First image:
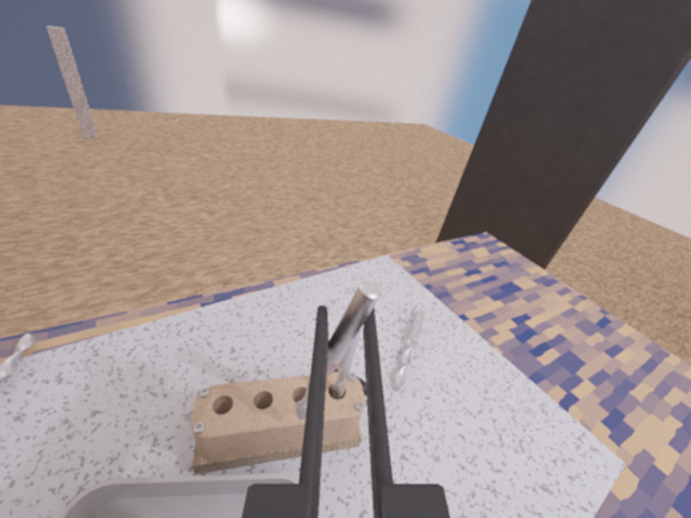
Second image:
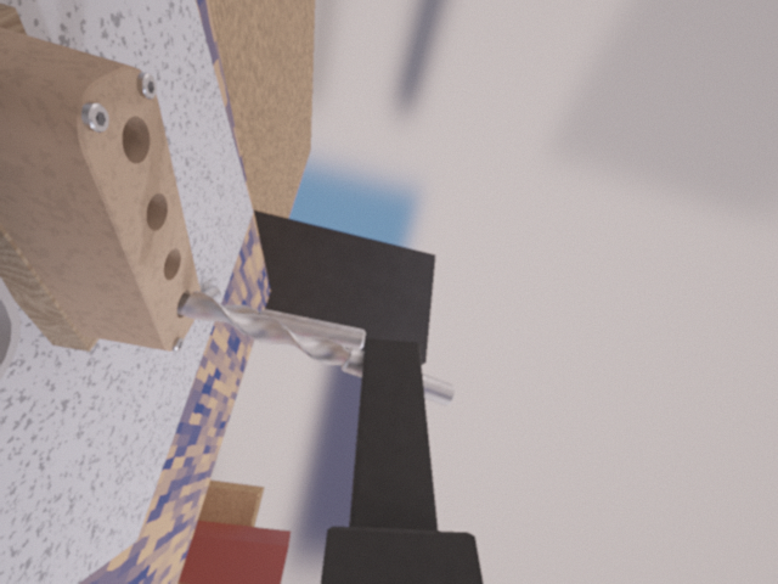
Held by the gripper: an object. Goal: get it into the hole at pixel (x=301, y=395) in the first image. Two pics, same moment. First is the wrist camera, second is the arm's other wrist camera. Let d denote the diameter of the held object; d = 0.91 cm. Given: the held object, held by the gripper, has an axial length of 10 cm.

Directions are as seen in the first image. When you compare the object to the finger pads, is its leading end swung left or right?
Left

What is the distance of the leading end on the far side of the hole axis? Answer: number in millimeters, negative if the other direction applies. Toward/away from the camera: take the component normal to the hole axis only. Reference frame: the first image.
-18

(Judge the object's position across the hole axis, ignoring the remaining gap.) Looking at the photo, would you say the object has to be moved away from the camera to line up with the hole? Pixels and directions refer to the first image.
Yes

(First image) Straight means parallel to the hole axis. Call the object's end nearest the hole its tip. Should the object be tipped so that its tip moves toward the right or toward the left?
Its tip should move toward the right.

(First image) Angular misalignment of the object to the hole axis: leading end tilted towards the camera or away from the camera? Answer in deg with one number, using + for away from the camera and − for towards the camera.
0.4

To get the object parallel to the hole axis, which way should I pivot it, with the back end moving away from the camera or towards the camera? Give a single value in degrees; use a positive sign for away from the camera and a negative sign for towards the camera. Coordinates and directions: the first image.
0.4
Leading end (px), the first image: (299, 412)
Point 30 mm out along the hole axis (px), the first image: (305, 367)
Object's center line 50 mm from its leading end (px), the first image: (328, 362)
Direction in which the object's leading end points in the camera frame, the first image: [-0.35, 0.75, 0.56]
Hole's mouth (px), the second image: (172, 264)
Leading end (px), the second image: (188, 302)
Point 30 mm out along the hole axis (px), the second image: (257, 282)
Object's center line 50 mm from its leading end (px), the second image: (331, 353)
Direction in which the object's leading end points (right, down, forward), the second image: [-0.89, -0.38, -0.25]
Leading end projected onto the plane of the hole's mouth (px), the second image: (143, 293)
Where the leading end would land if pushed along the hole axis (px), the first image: (297, 424)

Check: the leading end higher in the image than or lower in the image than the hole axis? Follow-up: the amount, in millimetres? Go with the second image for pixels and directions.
Lower, 11 mm

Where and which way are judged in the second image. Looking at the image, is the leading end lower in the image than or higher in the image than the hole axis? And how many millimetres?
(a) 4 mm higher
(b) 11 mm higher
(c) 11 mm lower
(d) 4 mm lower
c

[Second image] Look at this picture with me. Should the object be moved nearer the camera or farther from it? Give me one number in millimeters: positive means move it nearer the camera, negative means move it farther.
-13 mm
